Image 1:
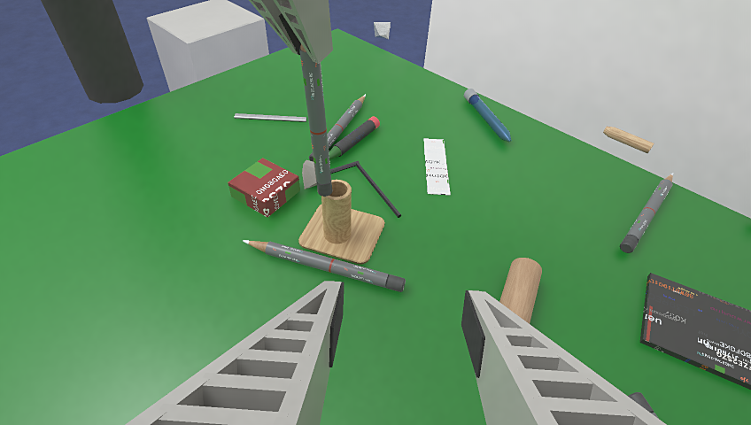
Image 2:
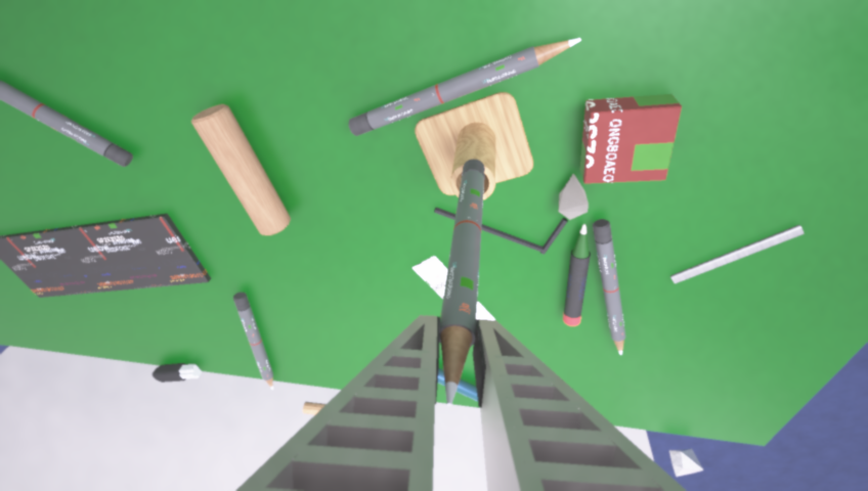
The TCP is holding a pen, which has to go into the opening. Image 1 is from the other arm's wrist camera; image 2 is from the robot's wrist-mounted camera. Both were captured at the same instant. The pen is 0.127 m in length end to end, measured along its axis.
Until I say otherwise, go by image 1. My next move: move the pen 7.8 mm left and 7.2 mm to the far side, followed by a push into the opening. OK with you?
Not yet. That move goes the wrong way. Swing the pen's rear end 2° right and 3° to the far side, pivoting on its leading end. Shift the pen 7.8 mm right and 7.2 mm to the far side. Then guide it straight in.
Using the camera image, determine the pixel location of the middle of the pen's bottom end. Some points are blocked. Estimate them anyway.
[325, 192]
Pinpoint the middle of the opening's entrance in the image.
[336, 189]
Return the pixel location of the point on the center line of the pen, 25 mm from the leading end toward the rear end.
[322, 165]
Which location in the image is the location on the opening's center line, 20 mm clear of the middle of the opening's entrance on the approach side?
[335, 167]
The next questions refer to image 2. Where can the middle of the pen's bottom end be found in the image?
[473, 168]
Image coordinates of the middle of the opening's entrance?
[472, 183]
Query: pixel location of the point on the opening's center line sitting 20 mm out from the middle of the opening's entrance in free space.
[470, 206]
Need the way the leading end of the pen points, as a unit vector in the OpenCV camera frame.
[0.13, -0.57, 0.82]
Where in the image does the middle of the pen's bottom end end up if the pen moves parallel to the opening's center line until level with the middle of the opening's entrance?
[474, 163]
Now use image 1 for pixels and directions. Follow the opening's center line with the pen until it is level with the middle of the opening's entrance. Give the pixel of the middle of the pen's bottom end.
[325, 196]
